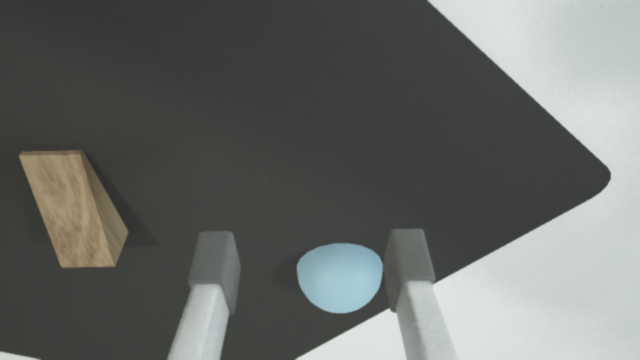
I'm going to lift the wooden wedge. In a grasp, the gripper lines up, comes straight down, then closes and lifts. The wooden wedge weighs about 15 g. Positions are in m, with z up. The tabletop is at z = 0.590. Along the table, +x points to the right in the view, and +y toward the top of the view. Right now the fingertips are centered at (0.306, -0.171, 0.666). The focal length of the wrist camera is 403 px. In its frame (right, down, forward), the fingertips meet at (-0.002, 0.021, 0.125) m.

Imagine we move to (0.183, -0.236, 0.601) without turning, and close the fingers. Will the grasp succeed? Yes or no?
Yes
